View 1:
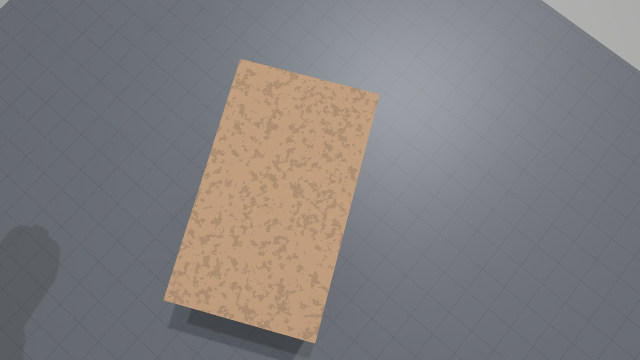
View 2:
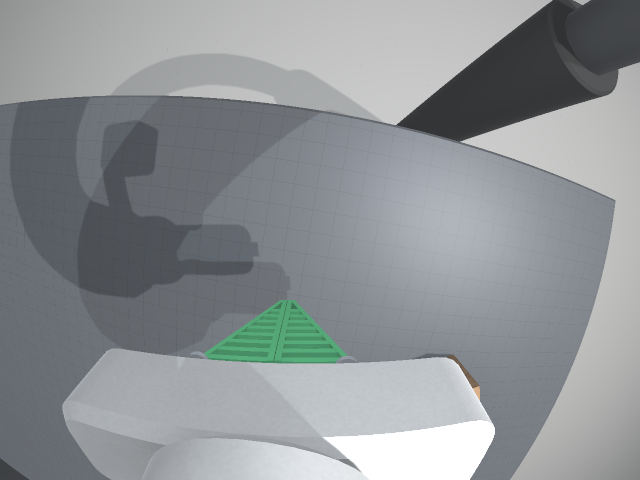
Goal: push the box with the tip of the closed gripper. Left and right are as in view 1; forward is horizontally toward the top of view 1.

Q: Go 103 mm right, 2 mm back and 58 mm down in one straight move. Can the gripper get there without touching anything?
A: No
